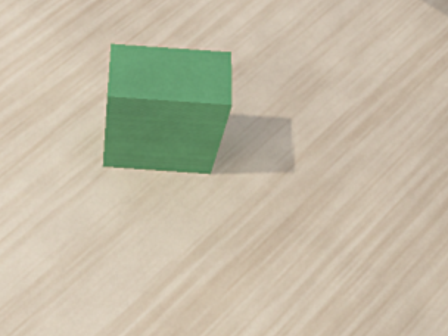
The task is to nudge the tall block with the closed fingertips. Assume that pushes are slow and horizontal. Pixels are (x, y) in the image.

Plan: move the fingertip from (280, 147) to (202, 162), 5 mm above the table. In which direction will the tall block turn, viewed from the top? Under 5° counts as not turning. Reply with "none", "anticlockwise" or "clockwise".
clockwise
